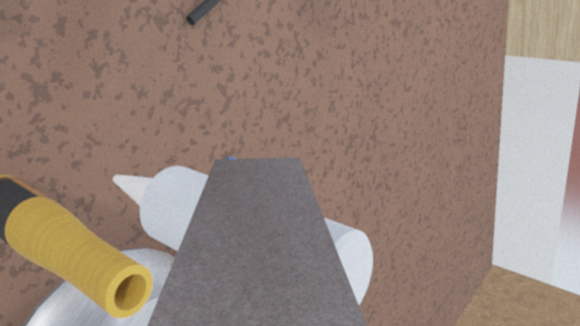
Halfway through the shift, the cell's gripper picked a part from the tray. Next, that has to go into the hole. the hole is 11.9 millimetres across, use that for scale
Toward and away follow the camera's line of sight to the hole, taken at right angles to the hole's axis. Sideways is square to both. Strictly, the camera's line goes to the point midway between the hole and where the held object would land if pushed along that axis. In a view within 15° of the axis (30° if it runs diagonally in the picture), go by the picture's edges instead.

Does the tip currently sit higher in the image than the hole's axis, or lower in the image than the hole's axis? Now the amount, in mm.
25.9 mm higher

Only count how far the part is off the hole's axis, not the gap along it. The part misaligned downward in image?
No

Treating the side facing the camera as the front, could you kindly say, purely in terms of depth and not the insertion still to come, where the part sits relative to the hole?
In front of it

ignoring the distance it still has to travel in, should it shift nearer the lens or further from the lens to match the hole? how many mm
further from the lens, 28.1 mm

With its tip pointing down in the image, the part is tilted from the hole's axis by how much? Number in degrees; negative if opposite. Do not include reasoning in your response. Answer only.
0

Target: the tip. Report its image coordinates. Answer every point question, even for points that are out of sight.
(116,178)

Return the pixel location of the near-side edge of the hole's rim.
(117,286)

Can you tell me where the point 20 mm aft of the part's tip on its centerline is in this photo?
(159,197)

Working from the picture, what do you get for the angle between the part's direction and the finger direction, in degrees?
48

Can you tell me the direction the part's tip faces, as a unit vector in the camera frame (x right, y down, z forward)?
[-0.72, -0.21, 0.67]

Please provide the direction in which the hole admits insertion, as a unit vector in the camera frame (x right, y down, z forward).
[-0.72, -0.22, 0.66]

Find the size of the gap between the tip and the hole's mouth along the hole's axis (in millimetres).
0.2

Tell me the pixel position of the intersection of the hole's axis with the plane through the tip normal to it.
(130,292)

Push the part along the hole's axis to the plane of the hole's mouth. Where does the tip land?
(116,178)
